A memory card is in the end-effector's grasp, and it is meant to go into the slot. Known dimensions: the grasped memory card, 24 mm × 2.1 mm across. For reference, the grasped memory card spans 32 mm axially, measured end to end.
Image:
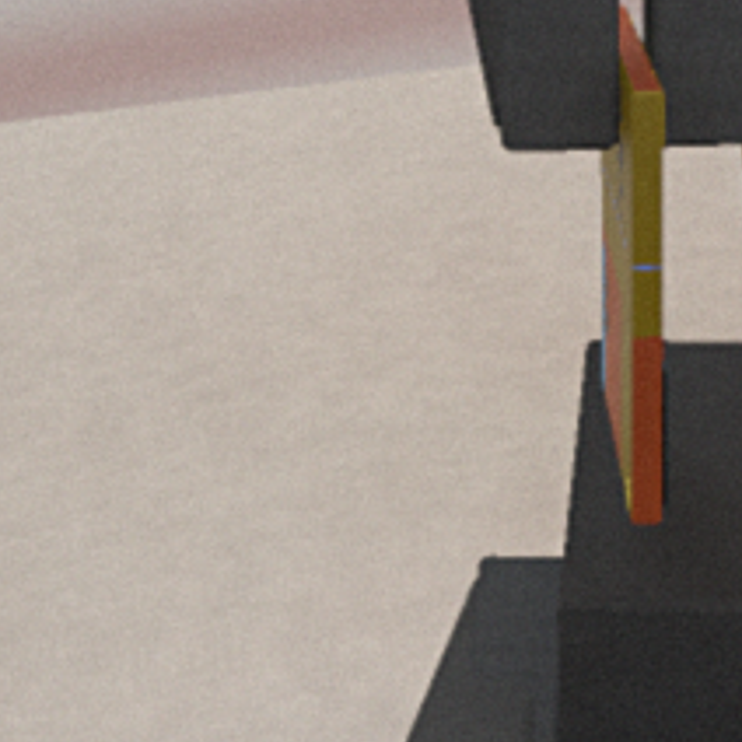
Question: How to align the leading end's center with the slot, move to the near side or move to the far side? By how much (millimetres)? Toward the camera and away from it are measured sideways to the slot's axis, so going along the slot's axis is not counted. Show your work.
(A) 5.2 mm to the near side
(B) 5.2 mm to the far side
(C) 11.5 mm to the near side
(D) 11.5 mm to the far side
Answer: Leading end at (629, 446), slot at (648, 433)
Gap along the axis ≈ 4.7 mm
Pushed straight in, it lands at (629, 499)
Its miss has a component of 66.5 px to the near side
Scale that way ≈ 5.8 px/mm
Offset = 66.5 / 5.8 = 11.5 mm
Final answer: D
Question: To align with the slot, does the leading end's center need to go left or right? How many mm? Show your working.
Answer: Leading end at (629, 446), slot at (648, 433)
Gap along the axis ≈ 4.7 mm
Pushed straight in, it lands at (629, 499)
Its miss has a component of 19.3 px left
Scale that way ≈ 12.23 px/mm
Offset = 19.3 / 12.23 = 1.6 mm
Final answer: right, 1.6 mm
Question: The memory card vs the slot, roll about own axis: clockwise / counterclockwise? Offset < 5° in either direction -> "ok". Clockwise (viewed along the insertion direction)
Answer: counterclockwise
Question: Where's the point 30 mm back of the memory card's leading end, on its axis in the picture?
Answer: (629, 72)
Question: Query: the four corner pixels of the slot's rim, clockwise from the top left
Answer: (634, 370), (667, 371), (666, 506), (627, 505)
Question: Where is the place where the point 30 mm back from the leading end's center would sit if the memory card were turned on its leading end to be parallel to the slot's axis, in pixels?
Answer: (629, 72)
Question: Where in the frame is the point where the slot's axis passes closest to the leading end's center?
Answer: (649, 383)
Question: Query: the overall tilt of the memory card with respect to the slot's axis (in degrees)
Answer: 0°
